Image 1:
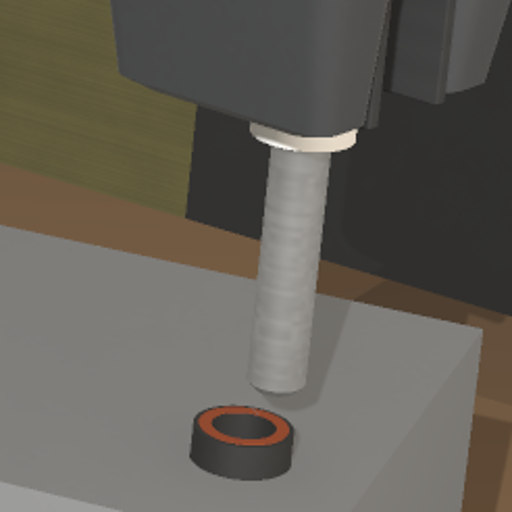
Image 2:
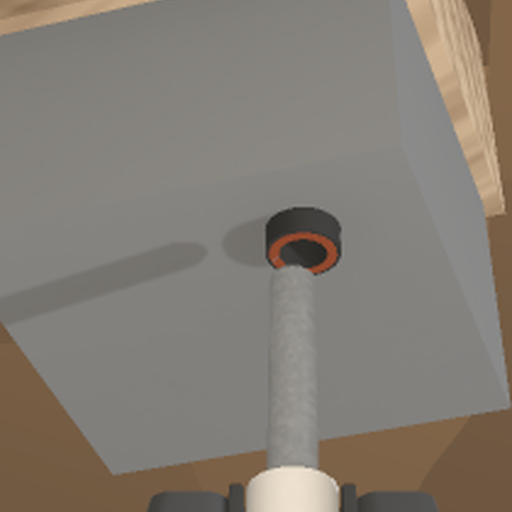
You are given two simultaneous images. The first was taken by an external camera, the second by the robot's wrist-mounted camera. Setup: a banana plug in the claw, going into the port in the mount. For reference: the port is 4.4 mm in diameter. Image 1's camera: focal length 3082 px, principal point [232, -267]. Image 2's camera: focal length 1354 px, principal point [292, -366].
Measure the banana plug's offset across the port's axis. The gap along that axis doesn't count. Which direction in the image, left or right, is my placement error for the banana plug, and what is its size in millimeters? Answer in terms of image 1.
Right, 1.8 mm

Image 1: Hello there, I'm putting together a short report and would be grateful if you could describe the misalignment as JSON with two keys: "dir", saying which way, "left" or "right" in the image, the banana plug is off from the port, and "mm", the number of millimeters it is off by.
{"dir": "right", "mm": 1.8}

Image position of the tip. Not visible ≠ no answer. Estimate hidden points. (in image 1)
[275, 388]

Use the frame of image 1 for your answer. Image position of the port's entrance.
[243, 426]

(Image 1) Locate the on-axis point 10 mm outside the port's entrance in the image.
[258, 286]

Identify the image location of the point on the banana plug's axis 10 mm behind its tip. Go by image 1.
[290, 248]

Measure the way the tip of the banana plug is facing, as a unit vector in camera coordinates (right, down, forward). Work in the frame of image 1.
[-0.10, 0.98, 0.19]

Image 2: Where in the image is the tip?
[292, 273]

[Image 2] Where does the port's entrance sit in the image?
[303, 253]

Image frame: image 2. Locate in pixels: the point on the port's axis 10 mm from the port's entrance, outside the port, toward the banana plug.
[304, 362]

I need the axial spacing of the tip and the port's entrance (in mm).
3.0 mm

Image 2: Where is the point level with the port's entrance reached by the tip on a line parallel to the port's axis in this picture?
[292, 243]

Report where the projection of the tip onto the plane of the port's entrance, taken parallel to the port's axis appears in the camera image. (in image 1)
[270, 429]
